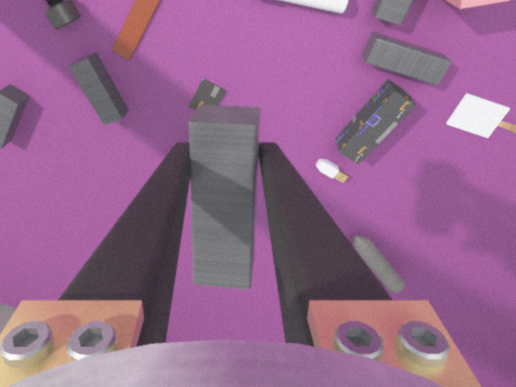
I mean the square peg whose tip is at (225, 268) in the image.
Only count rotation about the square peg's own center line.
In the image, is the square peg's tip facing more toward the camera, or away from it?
Away
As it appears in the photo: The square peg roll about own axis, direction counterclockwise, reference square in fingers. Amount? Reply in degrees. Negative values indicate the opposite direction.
-7
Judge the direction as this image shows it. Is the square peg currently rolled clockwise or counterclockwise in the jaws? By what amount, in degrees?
7° clockwise
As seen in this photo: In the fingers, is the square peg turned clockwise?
Yes
